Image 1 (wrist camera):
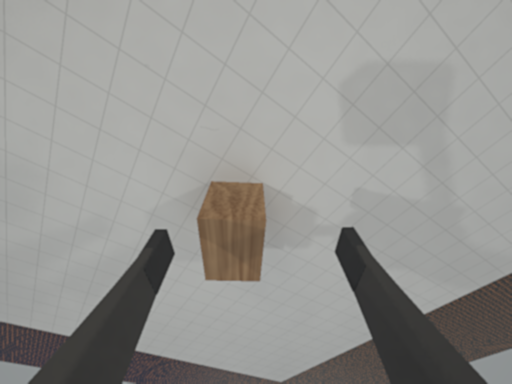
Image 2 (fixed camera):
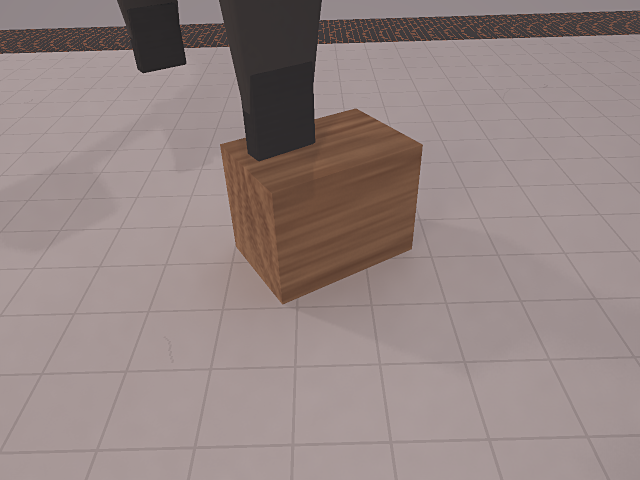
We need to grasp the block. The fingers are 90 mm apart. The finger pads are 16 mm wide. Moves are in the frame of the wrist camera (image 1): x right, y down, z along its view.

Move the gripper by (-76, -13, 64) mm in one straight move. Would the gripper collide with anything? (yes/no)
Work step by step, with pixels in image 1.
Path of the gripper's tip: (254, 240) to (168, 207)
Height above the table: 71 mm to 9 mm
After 51 mm, a finger hits the block at (265, 220).
Answer: yes

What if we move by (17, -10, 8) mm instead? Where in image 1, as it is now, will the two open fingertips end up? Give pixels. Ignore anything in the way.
(207, 221) and (361, 219)

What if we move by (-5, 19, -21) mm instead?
(138, 298) and (346, 295)

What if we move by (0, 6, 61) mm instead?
(202, 230) and (307, 228)

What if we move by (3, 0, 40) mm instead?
(198, 228) and (318, 226)

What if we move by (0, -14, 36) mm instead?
(193, 210) and (316, 208)

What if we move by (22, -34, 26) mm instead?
(220, 182) and (353, 181)

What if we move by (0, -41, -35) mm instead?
(128, 152) and (378, 150)

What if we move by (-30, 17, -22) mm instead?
(80, 294) and (290, 291)
